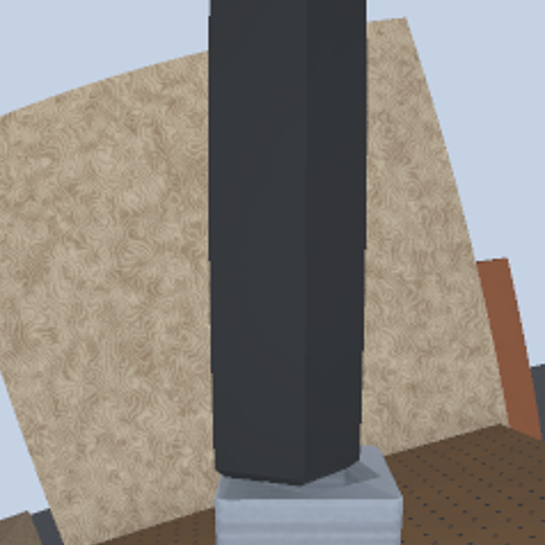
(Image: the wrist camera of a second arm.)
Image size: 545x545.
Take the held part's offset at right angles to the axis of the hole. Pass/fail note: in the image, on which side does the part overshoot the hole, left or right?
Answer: Left

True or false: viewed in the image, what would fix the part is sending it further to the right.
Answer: True

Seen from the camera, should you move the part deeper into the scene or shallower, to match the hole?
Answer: Deeper
